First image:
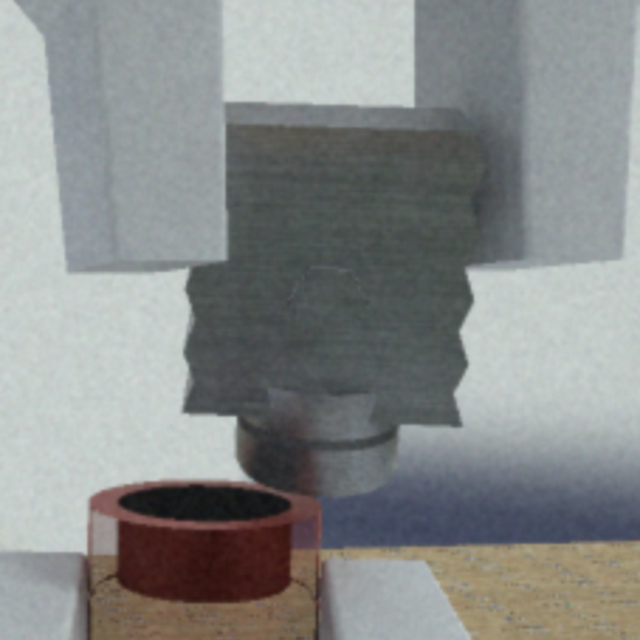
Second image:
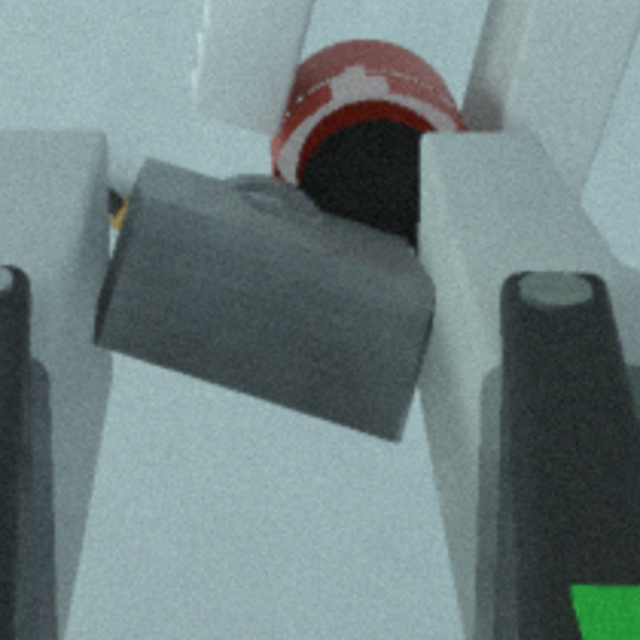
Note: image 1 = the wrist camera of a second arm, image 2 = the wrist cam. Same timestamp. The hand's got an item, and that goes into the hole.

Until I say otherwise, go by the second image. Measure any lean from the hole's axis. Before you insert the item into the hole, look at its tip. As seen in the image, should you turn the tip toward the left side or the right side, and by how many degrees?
The right side, 3 degrees
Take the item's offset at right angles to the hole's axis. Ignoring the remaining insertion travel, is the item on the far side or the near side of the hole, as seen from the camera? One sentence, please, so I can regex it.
It is on the far side.
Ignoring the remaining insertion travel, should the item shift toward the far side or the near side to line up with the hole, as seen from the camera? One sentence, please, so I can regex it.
It should shift toward the near side.
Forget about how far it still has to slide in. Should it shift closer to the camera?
Yes
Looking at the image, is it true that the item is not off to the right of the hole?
Yes
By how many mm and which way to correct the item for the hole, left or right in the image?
13.0 mm right
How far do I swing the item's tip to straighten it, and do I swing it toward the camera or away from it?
12°, toward the camera
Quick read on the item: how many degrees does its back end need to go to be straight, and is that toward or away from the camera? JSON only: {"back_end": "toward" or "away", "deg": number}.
{"back_end": "away", "deg": 12}
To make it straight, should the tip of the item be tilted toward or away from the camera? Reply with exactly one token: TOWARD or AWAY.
TOWARD
